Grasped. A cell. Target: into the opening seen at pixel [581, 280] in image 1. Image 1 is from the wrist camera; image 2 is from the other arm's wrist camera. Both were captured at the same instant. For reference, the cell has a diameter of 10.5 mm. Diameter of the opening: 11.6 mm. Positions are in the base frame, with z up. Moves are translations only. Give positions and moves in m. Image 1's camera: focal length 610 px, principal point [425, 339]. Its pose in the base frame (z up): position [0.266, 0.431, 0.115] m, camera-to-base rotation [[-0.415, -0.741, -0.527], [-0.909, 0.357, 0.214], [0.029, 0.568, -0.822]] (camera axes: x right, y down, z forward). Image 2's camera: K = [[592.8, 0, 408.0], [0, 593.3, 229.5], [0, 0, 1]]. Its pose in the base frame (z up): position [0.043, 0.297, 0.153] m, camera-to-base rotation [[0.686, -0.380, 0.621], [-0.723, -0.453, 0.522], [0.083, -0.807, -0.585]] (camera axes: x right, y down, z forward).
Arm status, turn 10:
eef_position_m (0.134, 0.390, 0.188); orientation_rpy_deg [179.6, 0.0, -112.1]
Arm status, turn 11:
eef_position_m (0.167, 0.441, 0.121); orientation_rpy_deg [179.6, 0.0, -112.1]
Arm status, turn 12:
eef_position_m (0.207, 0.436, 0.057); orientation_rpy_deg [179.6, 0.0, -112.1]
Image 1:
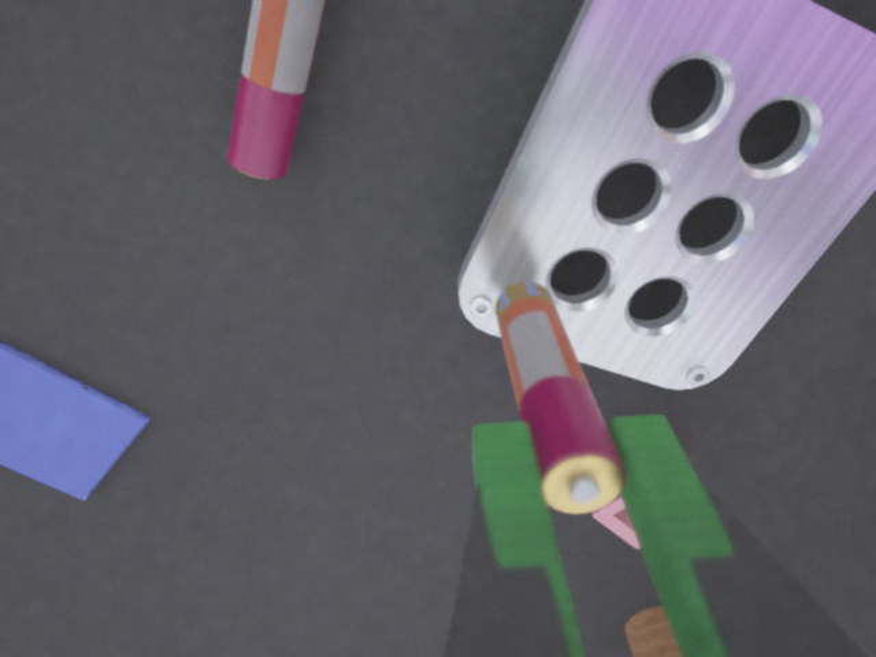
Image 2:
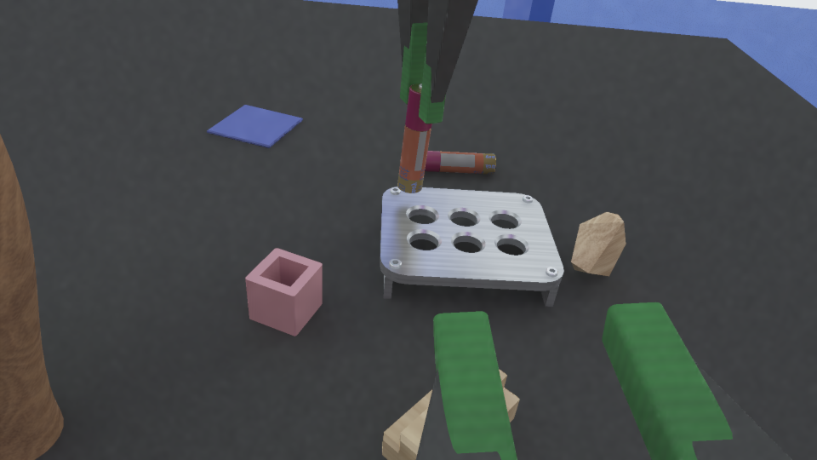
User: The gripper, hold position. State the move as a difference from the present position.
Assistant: (0.000, 0.000, 0.000)
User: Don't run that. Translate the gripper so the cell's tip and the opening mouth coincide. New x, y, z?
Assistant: (0.204, 0.425, 0.051)
